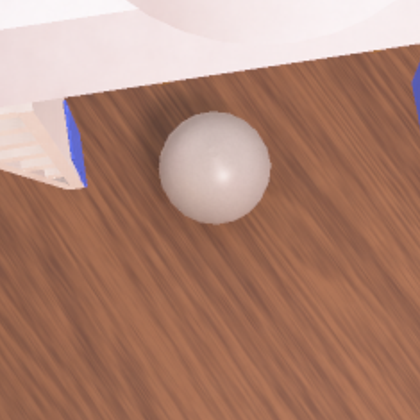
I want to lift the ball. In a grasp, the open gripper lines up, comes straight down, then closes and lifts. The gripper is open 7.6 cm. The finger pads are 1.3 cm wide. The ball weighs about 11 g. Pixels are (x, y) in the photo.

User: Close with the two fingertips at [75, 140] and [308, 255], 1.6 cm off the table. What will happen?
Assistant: It's held firmly, and lifts cleanly.
